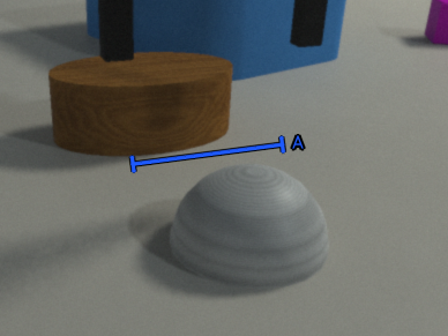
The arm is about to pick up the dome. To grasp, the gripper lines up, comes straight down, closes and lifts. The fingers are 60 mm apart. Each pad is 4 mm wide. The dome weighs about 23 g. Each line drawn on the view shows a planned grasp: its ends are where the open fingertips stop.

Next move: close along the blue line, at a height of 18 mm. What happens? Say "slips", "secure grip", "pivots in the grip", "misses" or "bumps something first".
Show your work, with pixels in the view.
Open fingertips: [132, 164] and [282, 144]
Way in: clear.
Between the pads: nothing. They close 13 mm to the side of it.
Answer: misses
